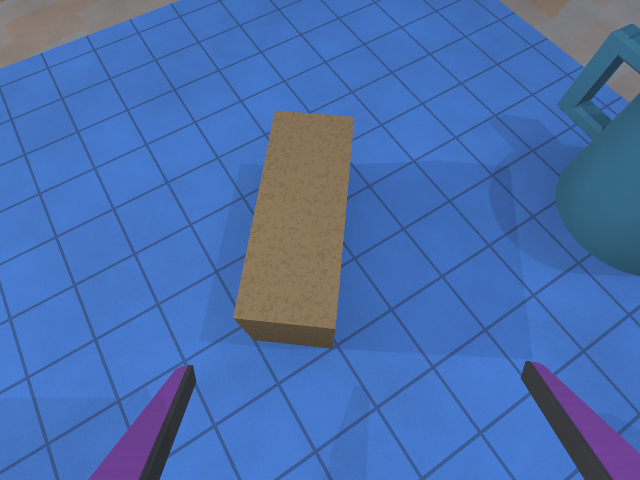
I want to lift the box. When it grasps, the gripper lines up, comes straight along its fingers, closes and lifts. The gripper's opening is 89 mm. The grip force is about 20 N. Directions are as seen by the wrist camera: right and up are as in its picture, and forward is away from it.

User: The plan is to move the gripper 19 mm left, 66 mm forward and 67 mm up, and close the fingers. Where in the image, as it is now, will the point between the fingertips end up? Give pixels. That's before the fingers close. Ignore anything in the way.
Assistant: [301, 168]

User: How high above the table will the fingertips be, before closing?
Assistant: 43 mm

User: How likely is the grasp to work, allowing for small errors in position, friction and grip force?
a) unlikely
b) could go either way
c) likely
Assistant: c

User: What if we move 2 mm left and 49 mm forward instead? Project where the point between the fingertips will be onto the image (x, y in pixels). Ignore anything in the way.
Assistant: [340, 329]

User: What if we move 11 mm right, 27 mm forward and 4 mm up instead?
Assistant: [382, 331]

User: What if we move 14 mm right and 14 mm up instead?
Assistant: [409, 321]

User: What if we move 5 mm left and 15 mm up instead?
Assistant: [340, 317]

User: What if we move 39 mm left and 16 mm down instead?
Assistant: [216, 430]
